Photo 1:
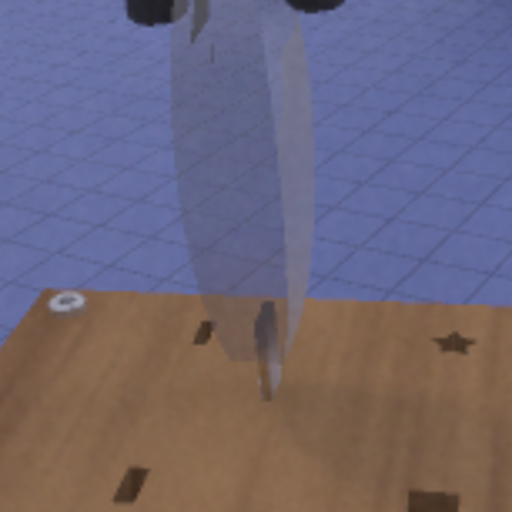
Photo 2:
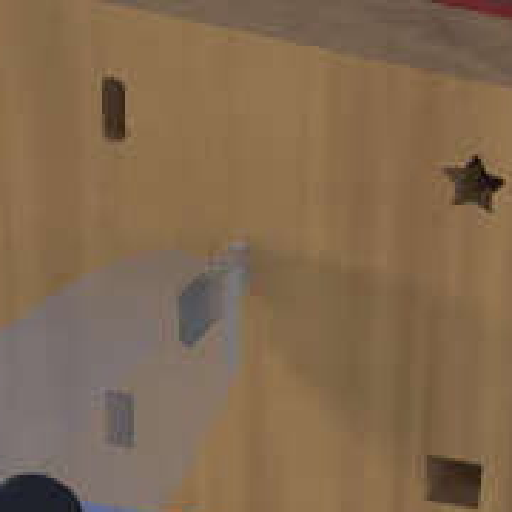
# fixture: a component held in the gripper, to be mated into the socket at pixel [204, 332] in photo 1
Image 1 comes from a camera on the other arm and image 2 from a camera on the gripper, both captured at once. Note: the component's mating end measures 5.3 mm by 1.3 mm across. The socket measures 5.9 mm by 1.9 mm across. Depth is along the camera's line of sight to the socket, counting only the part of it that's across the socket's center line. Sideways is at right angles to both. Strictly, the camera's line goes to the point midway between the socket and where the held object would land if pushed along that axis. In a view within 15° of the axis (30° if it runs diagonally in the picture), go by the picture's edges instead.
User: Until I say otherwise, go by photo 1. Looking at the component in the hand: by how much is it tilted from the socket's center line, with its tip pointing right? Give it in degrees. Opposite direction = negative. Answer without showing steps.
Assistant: +1.1
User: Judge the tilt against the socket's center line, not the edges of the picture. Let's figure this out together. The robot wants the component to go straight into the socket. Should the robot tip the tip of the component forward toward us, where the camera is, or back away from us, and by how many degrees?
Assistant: Forward toward us, 4.8 degrees.
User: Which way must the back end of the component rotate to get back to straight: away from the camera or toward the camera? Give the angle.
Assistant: Away from the camera, 4.8°
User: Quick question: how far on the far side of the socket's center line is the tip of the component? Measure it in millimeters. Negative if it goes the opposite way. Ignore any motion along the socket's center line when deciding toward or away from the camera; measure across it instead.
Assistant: -14.8
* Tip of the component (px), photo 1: [271, 388]
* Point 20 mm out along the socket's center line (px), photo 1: [187, 184]
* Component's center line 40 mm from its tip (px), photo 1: [238, 53]
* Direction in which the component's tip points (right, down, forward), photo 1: [0.09, 0.78, 0.62]
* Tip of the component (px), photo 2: [241, 264]
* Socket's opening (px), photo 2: [113, 110]
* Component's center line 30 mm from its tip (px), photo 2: [62, 447]
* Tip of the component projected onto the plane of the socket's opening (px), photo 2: [243, 263]
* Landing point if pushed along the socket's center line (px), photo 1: [272, 390]
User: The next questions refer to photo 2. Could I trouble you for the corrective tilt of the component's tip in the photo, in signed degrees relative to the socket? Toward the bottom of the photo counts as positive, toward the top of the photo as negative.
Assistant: +3.7°
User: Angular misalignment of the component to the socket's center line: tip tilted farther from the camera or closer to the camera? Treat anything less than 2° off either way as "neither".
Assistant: Closer
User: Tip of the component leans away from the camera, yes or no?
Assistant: No
